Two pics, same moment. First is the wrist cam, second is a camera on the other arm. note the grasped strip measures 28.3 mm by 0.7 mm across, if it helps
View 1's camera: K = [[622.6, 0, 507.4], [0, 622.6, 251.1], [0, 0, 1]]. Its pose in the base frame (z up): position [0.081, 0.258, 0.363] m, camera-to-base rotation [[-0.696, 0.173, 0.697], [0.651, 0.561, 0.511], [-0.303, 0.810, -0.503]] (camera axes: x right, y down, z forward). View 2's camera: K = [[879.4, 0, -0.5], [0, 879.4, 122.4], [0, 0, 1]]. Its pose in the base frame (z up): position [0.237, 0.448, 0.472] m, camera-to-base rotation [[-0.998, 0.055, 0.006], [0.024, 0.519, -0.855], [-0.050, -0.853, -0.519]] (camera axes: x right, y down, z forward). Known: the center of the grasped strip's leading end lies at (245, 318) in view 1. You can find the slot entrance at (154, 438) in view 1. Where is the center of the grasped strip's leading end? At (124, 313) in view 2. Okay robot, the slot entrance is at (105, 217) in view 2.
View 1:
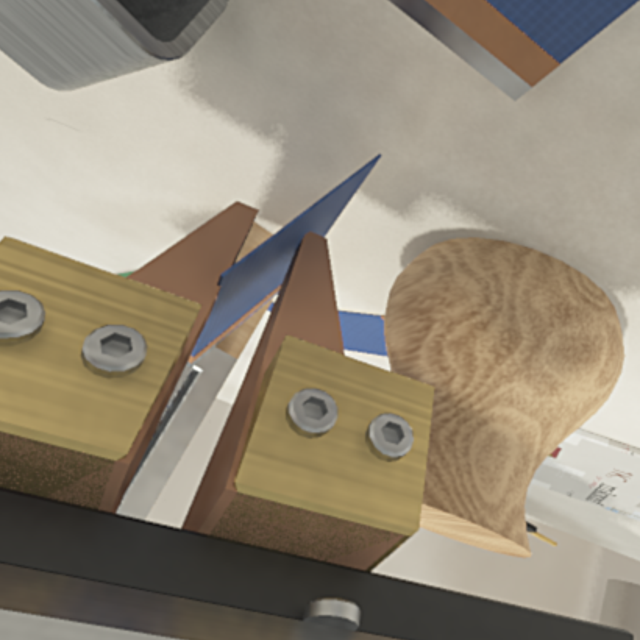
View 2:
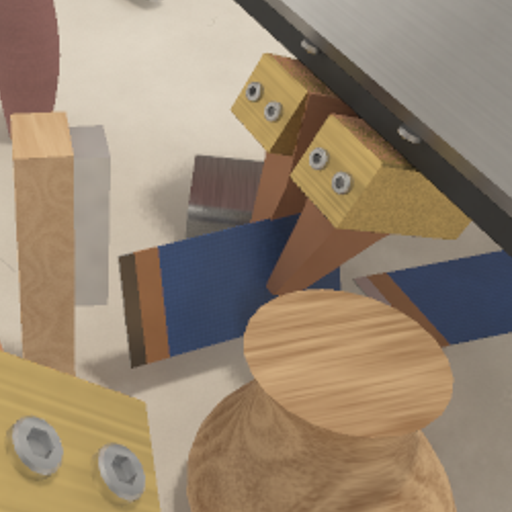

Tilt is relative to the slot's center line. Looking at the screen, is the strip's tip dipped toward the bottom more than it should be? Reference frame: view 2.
Yes
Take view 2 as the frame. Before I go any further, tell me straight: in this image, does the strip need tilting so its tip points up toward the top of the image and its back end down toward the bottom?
Yes
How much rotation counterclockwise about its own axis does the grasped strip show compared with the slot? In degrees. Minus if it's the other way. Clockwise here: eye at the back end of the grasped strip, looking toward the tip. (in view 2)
-19
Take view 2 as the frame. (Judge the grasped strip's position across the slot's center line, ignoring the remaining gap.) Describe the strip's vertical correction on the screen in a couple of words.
Move it up
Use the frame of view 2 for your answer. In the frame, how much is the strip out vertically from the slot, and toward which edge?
21.5 mm, toward the bottom edge
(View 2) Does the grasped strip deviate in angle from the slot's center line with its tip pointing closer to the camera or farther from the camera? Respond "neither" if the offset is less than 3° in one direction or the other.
Closer
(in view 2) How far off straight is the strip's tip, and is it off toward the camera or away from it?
13°, toward the camera
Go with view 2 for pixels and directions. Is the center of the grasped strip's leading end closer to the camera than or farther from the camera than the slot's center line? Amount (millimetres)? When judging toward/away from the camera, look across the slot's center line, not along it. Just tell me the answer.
Farther, 16.3 mm
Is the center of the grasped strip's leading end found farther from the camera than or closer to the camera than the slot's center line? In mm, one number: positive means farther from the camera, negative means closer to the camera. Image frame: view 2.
16.3
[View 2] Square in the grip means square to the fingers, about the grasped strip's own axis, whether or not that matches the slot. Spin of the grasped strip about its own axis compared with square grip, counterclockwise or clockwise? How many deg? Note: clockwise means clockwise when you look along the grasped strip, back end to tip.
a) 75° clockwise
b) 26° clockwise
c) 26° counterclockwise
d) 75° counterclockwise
b
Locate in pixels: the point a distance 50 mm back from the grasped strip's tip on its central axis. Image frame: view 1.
(296, 231)
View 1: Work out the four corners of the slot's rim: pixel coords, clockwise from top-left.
(193, 367), (200, 371), (110, 518), (102, 515)
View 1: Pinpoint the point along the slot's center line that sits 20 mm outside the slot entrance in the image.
(190, 443)
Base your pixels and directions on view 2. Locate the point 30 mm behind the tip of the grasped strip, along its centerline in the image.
(238, 282)
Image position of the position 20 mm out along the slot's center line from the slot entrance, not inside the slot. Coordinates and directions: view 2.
(196, 212)
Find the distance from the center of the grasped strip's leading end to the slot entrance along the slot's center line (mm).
4.5 mm
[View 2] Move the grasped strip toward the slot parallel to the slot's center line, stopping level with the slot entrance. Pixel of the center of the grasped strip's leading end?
(105, 314)
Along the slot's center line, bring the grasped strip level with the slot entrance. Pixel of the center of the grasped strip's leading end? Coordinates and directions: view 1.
(237, 320)
